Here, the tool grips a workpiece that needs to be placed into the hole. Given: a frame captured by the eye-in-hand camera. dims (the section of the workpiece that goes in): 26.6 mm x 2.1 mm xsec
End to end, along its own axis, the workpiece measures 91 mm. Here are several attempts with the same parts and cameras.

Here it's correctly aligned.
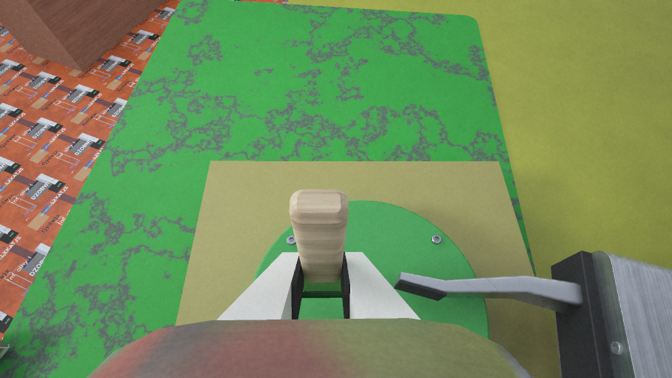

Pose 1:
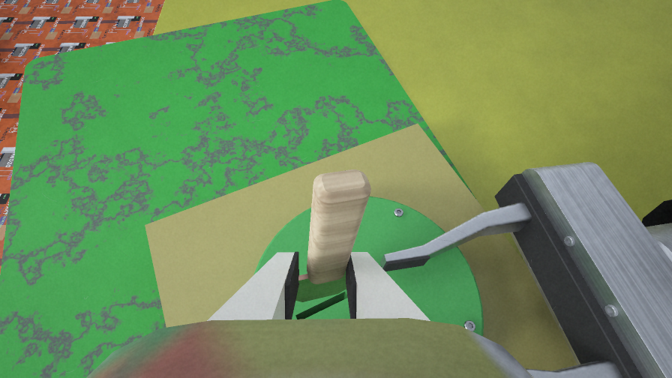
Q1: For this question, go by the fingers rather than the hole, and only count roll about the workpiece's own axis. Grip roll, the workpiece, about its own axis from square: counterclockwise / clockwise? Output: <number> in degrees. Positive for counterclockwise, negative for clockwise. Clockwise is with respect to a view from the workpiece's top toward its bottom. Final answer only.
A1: 14.3

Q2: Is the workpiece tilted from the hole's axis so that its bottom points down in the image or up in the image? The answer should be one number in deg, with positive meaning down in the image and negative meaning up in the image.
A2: 6.3
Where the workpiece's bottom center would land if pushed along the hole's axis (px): (320, 302)
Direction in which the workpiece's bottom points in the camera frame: [-0.11, 0.59, 0.80]

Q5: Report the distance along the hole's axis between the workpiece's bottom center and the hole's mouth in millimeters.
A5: Hard to tell when looking along the axis: probably 7 to 26 mm. A look from the side would help.

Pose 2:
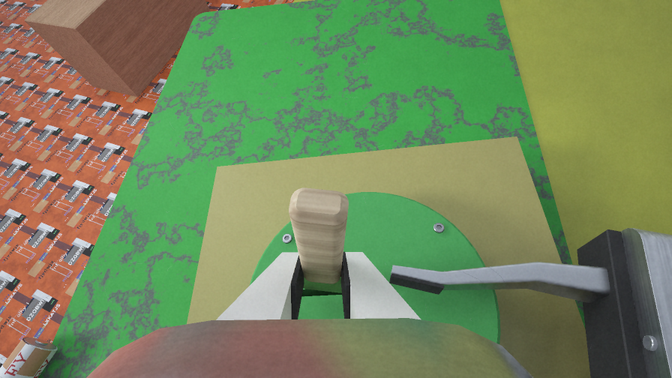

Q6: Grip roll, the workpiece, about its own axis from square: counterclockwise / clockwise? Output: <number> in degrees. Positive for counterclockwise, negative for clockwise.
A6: -6.8

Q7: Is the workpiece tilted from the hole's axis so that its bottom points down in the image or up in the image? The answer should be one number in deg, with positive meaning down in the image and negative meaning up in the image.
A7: 0.7
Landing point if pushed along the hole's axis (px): (324, 291)
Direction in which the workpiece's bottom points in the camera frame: [-0.02, 0.50, 0.87]
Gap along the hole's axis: 4.0 mm

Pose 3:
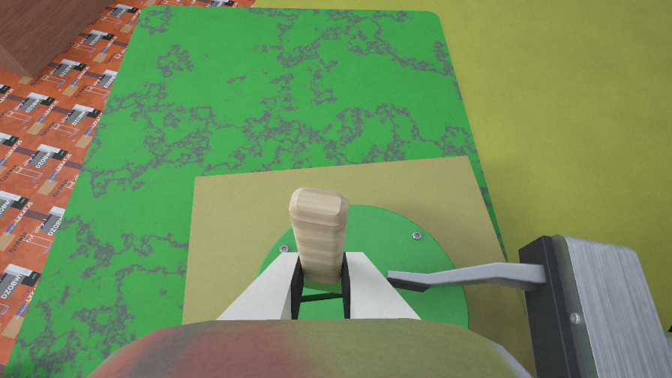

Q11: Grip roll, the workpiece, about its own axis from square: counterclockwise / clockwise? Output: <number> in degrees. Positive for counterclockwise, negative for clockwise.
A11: -10.0

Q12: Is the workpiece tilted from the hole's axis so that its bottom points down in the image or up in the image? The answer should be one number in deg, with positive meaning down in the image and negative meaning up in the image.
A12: 1.8
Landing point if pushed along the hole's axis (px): (323, 299)
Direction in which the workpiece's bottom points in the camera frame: [-0.02, 0.50, 0.87]

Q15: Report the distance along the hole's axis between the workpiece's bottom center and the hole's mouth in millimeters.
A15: Hard to tell when looking along the axis: probably 19 to 39 mm. A look from the side would help.

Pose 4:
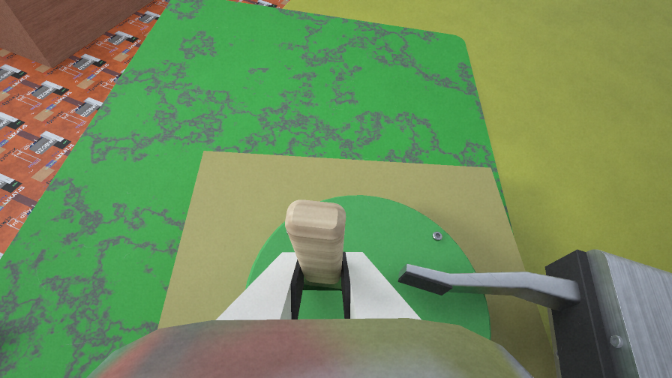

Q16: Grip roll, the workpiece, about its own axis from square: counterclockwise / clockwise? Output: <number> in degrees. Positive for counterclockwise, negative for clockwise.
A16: -7.1

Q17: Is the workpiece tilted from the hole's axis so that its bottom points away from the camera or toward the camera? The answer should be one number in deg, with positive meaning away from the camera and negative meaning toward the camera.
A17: 8.1
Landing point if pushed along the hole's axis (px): (324, 286)
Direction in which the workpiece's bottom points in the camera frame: [-0.01, 0.44, 0.90]
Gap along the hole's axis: 1.0 mm

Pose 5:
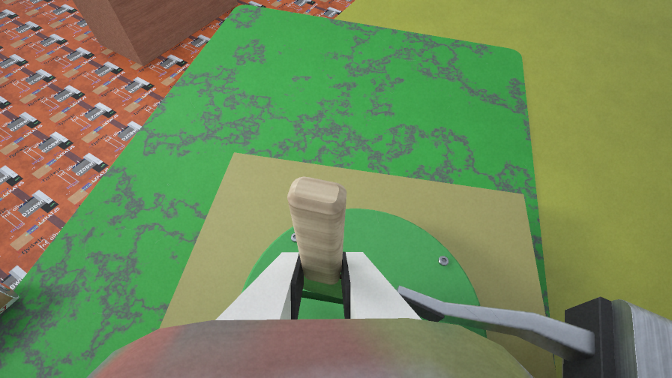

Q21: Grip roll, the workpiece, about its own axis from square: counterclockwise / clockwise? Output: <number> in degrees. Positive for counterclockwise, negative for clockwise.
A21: -14.1

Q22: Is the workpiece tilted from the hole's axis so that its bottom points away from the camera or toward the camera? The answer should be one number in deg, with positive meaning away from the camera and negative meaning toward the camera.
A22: 0.0
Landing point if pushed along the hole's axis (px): (324, 297)
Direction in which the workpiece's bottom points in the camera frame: [-0.01, 0.54, 0.84]
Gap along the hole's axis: 6.4 mm
